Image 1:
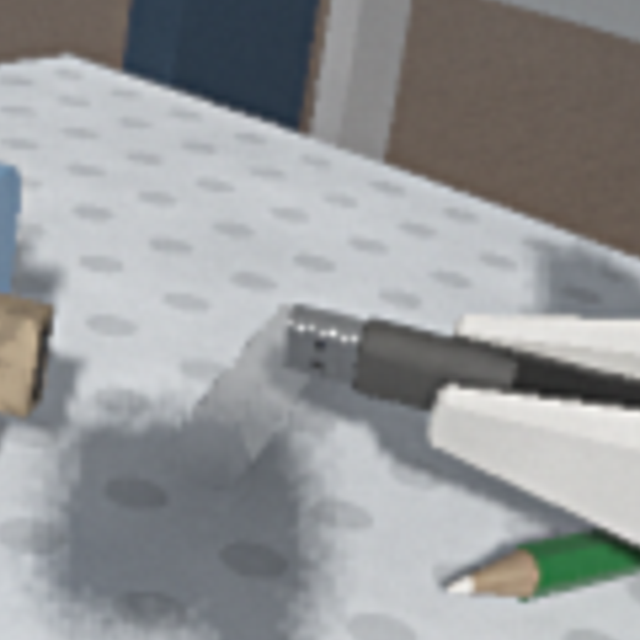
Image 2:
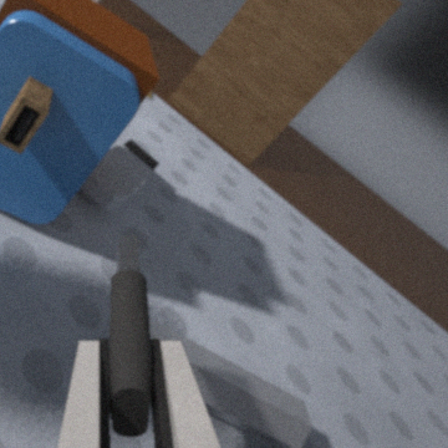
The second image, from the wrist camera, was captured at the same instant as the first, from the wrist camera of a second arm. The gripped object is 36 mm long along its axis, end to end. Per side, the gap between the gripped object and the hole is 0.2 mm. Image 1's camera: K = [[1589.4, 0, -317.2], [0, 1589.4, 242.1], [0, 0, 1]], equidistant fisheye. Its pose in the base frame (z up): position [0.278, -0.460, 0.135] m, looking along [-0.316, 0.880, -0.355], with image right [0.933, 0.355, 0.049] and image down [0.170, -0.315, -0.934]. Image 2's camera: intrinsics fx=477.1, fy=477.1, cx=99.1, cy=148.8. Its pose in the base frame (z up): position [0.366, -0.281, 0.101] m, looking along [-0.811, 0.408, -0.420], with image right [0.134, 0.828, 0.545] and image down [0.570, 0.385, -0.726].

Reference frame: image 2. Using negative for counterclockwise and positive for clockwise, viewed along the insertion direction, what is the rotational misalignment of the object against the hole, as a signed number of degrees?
-33°
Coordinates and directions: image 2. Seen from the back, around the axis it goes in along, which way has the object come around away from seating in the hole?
Counterclockwise
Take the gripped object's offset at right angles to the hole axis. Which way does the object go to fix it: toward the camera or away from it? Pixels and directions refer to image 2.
Toward the camera, 13.1 mm.
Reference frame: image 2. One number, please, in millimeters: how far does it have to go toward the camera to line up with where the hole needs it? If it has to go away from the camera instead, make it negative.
+13.1 mm
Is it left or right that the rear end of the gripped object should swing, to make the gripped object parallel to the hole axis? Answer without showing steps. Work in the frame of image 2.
Right
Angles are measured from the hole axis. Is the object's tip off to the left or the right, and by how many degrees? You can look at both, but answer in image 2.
The right, 2°
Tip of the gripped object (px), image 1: (288, 335)
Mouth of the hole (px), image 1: (41, 362)
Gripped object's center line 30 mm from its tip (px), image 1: (469, 382)
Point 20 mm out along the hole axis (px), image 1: (172, 396)
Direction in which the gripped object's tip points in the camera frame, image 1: [-0.84, -0.23, 0.49]
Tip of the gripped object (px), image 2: (127, 256)
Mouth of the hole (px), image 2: (21, 126)
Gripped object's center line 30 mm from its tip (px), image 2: (129, 376)
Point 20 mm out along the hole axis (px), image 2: (9, 166)
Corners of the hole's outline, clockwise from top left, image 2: (24, 104), (41, 113), (18, 147), (2, 139)
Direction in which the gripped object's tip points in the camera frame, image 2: [0.04, -0.48, 0.88]
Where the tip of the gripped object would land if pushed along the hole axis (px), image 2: (121, 177)
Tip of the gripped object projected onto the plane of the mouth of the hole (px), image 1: (100, 289)
